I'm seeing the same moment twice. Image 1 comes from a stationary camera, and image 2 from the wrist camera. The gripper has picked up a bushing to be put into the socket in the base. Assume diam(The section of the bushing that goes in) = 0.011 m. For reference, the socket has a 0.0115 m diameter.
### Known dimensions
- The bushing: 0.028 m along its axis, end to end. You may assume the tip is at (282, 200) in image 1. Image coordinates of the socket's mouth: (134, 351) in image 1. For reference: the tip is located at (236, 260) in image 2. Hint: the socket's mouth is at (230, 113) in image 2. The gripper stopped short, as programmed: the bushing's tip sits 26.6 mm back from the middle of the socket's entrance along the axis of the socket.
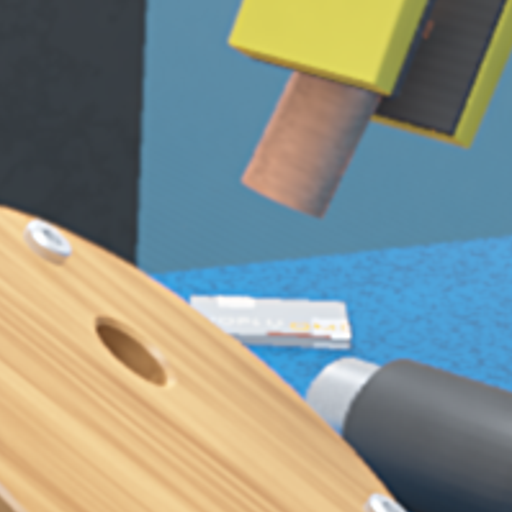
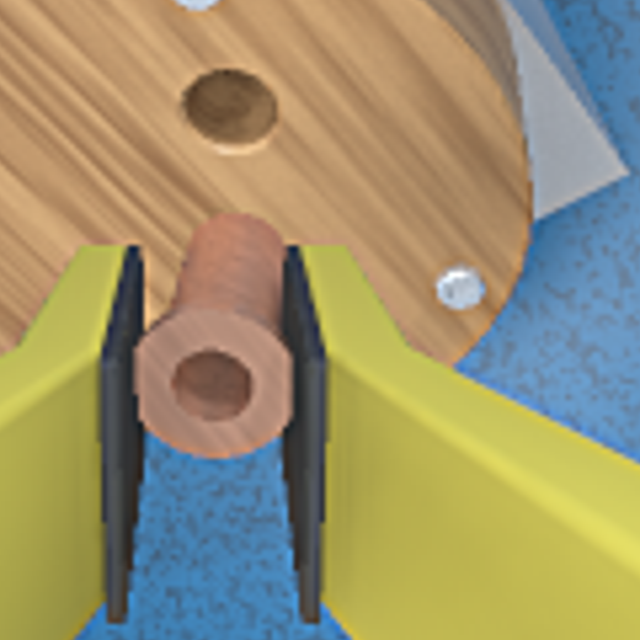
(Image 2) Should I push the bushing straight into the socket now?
Not yet. Tilt the bushing's rear end 19° further from the camera, pivoting on its tip. Move the bushing 3 mm to the left and 1 mm further from the camera. Then guide it straight in.
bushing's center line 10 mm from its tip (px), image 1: (317, 127)
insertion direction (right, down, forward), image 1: [-0.61, 0.73, 0.31]
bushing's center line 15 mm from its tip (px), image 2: (224, 322)
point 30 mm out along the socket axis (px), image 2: (201, 280)
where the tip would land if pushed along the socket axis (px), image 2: (258, 113)
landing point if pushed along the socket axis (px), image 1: (151, 354)

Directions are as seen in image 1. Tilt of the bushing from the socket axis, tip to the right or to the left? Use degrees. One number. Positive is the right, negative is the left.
15

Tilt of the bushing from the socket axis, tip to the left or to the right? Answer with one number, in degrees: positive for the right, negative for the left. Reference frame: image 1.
15

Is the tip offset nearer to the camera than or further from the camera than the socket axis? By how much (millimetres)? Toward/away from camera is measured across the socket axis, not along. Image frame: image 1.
3 mm further
